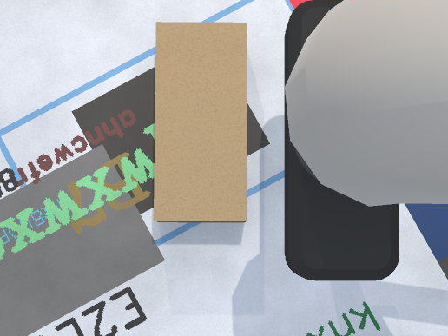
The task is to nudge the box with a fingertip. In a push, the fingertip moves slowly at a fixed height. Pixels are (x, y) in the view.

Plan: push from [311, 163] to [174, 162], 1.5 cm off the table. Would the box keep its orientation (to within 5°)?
No
